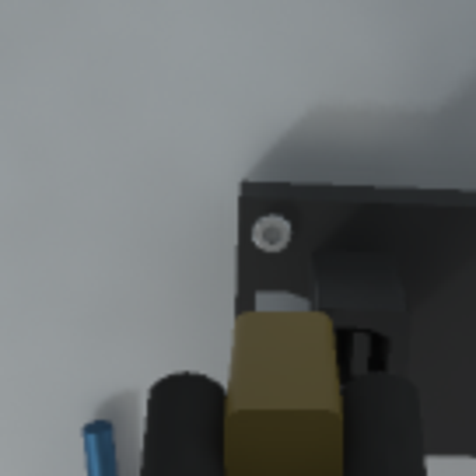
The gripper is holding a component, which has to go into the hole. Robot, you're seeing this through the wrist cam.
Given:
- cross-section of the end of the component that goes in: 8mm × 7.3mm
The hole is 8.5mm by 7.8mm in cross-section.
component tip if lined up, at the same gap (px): [361, 361]
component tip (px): [283, 319]
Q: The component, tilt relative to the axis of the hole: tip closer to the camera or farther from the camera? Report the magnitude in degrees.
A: 0.0 degrees
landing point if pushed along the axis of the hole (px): [283, 315]
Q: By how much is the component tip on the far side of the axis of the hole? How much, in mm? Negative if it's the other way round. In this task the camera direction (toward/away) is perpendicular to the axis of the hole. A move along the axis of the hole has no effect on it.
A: -7.1
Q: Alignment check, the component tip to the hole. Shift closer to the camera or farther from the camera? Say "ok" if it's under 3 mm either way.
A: farther
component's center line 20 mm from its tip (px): [283, 379]
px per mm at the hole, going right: 7.2
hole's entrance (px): [361, 356]
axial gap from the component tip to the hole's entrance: 1.5 mm
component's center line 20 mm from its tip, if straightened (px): [283, 379]
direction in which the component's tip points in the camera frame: [0.00, -0.26, 0.97]
